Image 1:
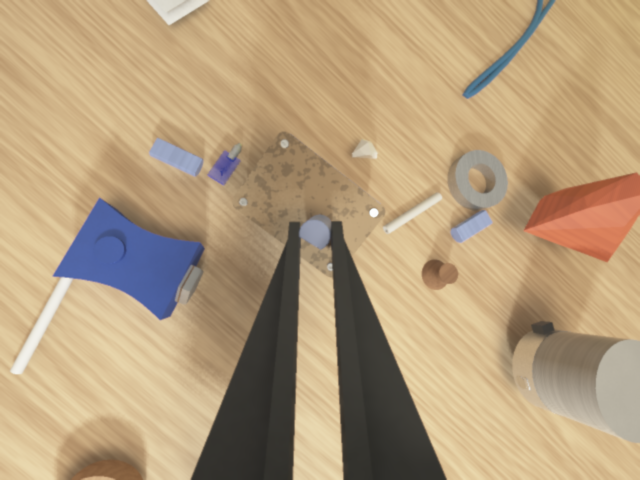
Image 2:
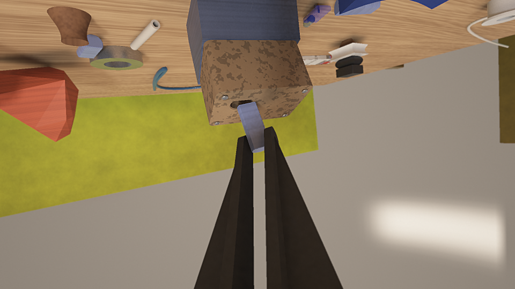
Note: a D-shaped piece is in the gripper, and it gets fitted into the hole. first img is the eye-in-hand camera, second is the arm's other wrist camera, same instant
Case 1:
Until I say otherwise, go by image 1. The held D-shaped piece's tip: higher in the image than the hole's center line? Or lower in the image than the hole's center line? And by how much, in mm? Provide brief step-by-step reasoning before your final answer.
Tip at [319, 227], hole at [324, 234]
Gap along the axis ≈ 0.6 mm
Pushed straight in, it lands at [319, 227]
Its miss has a component of 6.6 px up in the image
Scale that way ≈ 1.92 px/mm
Offset = 6.6 / 1.92 = 3.4 mm
So: 3.4 mm higher
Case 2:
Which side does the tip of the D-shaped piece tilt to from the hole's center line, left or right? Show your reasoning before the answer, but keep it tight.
Tip at [319, 227]
30 mm back along its center line: [314, 235]
If it were straight, that would be at [318, 238]
The difference has a component of 3.9 px left
At about 2.34 px/mm, that's 3.9 / 2.34 = 1.7 mm
Its back end leans asin(1.7 / 30) = 3° that way, so its tip points right
So: right
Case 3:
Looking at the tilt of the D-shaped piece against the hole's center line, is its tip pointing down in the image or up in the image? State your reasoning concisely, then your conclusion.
Tip at [319, 227]
30 mm back along its center line: [314, 235]
If it were straight, that would be at [318, 238]
The difference has a component of 3.2 px up in the image
At about 2.3 px/mm, that's 3.2 / 2.3 = 1.4 mm
Its back end leans asin(1.4 / 30) = 3° that way, so its tip points down in the image
So: down
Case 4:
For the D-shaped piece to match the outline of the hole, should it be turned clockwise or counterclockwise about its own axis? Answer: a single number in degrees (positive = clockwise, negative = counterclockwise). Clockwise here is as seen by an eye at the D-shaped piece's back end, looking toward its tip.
6
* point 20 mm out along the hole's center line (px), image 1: [323, 241]
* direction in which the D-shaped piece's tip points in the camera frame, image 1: [0.09, -0.15, 0.99]
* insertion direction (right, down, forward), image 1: [0.03, -0.19, 0.98]
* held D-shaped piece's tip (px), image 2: [246, 105]
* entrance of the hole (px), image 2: [241, 104]
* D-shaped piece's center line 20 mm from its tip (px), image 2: [255, 132]
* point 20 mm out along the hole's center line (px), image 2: [248, 131]
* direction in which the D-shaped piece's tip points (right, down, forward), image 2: [-0.32, -0.91, 0.25]
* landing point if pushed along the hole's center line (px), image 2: [246, 104]
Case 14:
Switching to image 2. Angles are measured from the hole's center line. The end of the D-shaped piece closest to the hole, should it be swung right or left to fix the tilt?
It should be swung right.
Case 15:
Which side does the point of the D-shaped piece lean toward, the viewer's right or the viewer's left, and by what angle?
The viewer's left, 4°
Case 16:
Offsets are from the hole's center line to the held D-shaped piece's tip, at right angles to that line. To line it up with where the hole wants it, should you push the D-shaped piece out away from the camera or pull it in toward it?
Pull in
